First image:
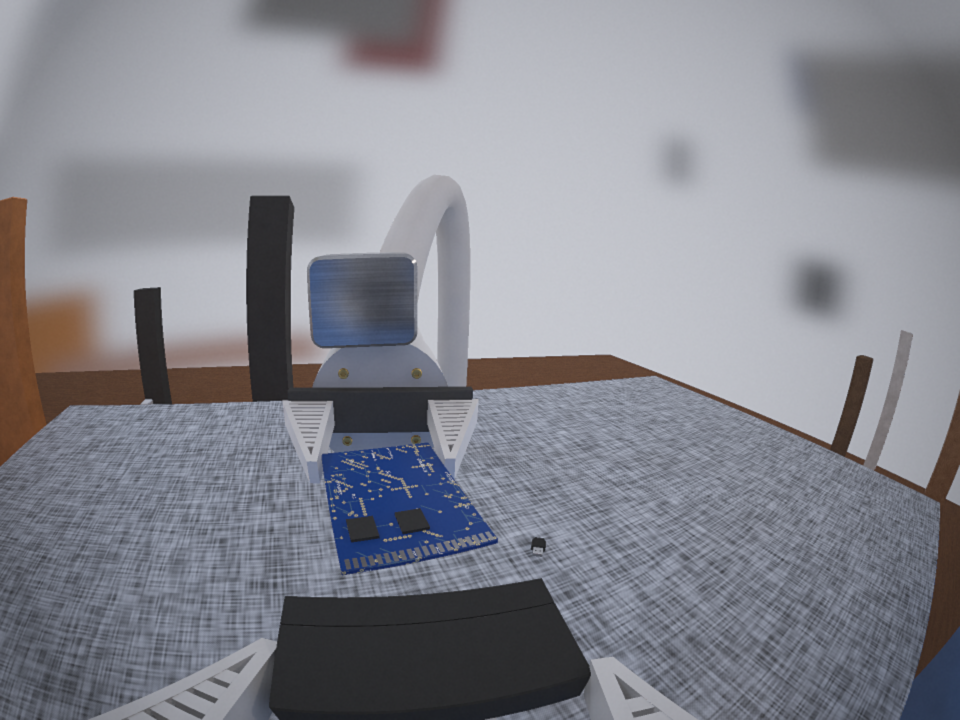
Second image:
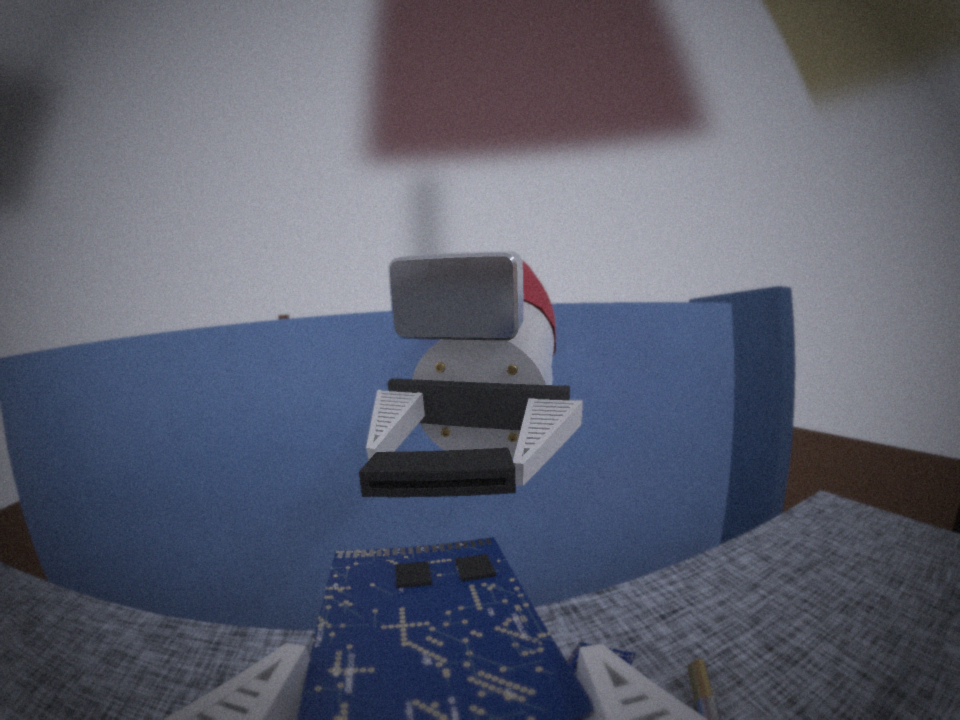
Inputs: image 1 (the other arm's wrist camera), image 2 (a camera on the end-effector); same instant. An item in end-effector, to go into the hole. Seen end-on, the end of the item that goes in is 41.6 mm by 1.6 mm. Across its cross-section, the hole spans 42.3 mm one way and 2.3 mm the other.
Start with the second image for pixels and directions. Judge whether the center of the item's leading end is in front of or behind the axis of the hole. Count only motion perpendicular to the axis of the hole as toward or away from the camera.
Behind
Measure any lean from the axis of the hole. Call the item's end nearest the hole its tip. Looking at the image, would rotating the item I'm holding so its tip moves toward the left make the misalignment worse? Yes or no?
Yes
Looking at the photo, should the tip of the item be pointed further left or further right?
It should be pointed further right.
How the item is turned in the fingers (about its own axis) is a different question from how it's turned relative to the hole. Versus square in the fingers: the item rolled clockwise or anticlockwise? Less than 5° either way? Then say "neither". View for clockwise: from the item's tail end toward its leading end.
neither
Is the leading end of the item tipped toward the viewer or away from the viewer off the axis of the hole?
Away
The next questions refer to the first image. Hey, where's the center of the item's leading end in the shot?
(423, 559)
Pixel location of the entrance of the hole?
(416, 607)
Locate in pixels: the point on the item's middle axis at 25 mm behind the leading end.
(398, 503)
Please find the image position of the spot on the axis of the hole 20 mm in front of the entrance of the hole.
(406, 540)
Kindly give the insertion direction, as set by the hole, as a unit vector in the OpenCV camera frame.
[0.24, 0.26, -0.94]
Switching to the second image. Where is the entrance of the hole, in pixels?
(436, 484)
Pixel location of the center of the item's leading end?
(415, 548)
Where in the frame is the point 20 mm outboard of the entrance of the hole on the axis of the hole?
(429, 511)
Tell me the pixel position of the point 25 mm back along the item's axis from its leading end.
(423, 605)
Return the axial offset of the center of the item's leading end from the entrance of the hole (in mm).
22.9
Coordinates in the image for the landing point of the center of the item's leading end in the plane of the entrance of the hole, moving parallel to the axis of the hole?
(425, 512)
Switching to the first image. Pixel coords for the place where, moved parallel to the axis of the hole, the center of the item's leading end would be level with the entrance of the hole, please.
(438, 631)
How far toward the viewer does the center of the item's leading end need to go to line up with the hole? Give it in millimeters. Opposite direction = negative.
9.8
